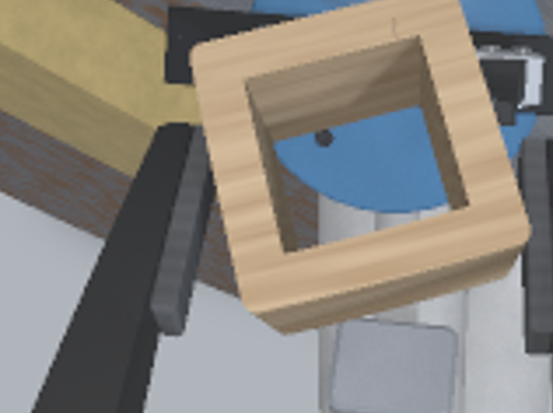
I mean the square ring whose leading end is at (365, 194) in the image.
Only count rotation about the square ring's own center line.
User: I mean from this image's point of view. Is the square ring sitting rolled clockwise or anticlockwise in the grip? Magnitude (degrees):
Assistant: Anticlockwise, 18°
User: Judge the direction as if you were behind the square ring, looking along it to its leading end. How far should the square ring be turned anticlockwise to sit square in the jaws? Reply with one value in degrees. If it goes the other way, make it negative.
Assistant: -18
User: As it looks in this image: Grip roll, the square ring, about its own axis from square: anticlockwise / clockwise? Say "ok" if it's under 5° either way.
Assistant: Anticlockwise
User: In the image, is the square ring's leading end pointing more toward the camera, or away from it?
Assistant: Away
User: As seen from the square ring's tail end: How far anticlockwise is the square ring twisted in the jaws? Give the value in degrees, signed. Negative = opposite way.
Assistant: 18
